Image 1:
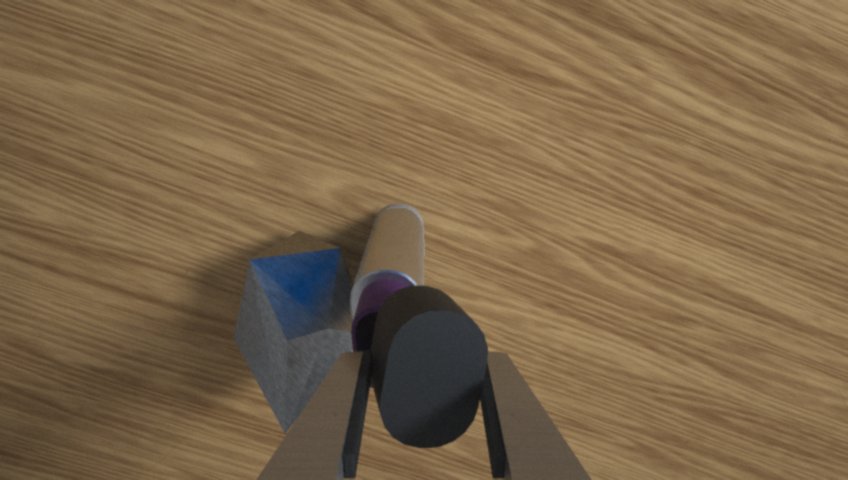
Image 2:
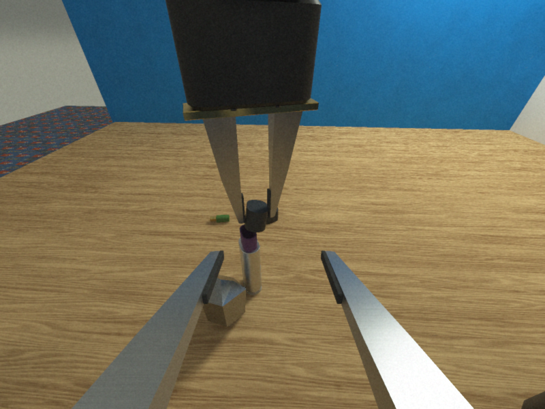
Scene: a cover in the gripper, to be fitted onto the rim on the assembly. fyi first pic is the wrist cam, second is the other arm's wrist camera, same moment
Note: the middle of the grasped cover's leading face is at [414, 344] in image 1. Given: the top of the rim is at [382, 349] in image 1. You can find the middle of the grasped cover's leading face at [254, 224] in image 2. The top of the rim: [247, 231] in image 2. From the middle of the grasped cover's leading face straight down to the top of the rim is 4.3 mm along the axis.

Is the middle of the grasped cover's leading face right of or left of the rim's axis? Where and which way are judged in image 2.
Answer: Right
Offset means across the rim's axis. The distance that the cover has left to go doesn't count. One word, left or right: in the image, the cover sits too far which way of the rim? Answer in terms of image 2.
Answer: right
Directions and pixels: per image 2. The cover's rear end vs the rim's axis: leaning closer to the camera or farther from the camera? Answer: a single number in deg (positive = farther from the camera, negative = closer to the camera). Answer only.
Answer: 11
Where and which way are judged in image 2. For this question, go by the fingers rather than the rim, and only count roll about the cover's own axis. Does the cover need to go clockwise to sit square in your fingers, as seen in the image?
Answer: No
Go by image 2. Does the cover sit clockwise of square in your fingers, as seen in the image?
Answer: Yes
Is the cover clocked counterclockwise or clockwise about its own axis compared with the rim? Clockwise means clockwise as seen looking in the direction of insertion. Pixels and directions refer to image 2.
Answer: Clockwise
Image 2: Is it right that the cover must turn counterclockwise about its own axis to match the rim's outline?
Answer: Yes
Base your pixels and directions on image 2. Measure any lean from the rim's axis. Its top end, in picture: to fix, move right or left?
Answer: left
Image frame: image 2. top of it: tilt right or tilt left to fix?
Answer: left
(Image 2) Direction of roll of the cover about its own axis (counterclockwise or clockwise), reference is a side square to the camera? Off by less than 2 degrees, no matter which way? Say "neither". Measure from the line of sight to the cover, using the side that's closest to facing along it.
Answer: Counterclockwise
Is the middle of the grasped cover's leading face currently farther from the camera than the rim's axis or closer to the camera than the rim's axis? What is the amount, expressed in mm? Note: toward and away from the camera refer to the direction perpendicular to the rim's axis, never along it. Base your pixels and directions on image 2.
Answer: Farther, 5.6 mm
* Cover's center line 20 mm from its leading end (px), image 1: [430, 373]
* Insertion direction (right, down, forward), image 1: [0.00, -0.31, 0.95]
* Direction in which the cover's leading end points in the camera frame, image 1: [-0.20, -0.15, 0.97]
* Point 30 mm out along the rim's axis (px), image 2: [246, 210]
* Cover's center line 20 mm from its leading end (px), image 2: [256, 209]
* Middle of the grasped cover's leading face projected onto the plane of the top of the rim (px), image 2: [254, 227]
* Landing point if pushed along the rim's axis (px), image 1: [414, 336]
